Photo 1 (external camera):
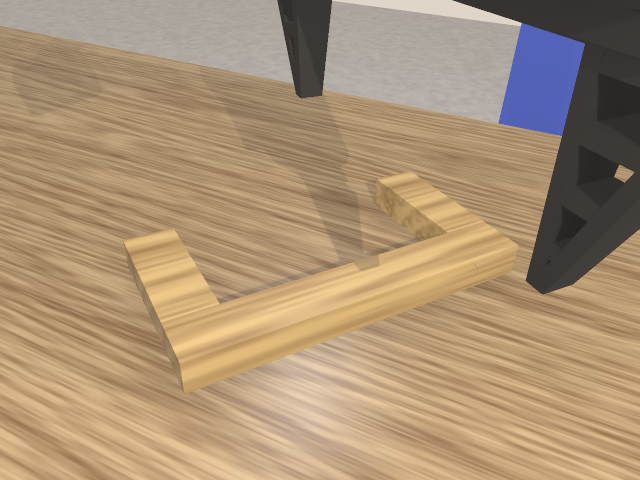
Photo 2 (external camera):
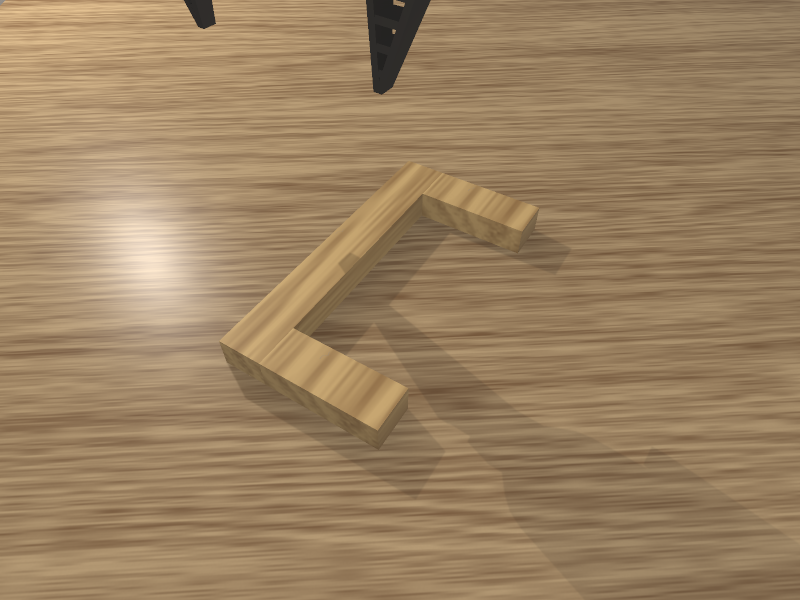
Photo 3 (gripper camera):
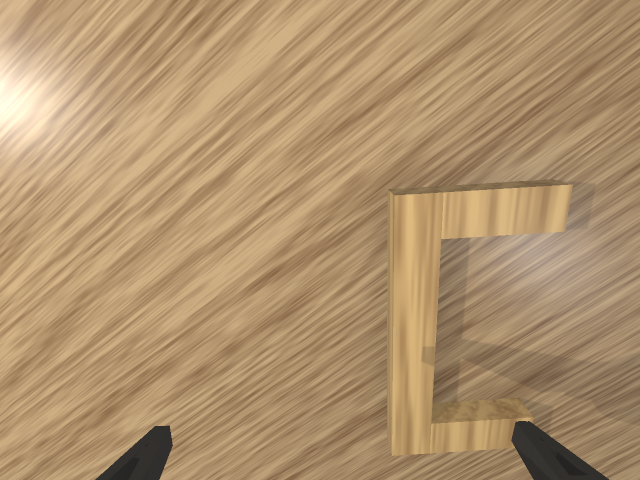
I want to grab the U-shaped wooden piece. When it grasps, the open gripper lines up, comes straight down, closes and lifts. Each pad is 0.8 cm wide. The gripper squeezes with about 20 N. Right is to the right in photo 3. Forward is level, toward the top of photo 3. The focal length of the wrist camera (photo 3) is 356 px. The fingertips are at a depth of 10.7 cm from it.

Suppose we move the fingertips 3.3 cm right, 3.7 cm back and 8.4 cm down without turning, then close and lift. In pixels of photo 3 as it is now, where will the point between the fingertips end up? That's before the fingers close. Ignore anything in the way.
(389, 358)

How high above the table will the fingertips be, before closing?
0.9 cm

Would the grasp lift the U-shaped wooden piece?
Yes

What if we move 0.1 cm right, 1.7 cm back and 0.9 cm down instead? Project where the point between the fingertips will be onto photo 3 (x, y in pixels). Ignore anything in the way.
(343, 451)

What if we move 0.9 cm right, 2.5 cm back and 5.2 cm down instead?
(353, 381)

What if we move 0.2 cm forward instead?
(344, 428)
